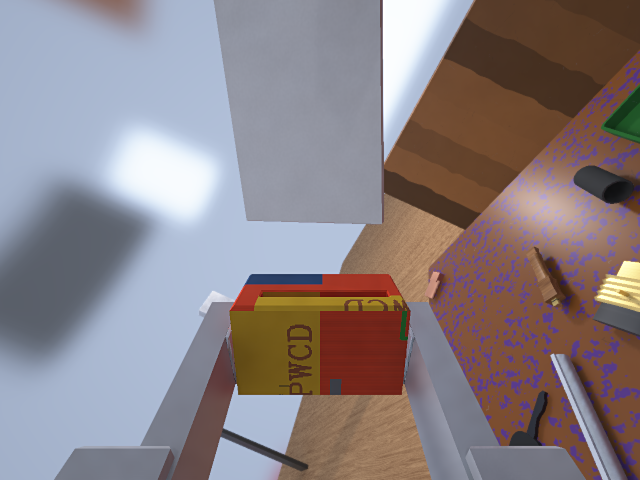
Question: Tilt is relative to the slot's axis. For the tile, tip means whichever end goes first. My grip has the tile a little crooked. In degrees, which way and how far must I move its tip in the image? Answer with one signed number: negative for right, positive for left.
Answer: 4°
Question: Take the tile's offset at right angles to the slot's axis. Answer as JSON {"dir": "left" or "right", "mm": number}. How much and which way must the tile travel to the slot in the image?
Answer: {"dir": "right", "mm": 4.7}
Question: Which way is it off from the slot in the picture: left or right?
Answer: Left
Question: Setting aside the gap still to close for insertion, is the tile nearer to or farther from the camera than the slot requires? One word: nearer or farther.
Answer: nearer
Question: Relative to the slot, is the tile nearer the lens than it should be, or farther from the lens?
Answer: Nearer
